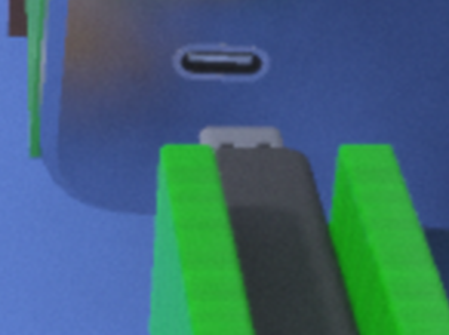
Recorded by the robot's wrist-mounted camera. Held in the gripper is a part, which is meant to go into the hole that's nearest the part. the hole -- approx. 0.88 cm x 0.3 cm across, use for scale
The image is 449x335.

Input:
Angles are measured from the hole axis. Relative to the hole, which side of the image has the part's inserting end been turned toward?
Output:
Left
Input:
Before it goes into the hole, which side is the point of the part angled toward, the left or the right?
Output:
It's angled toward the left.
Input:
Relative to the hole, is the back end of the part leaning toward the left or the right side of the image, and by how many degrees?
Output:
Toward the right side, 2 degrees
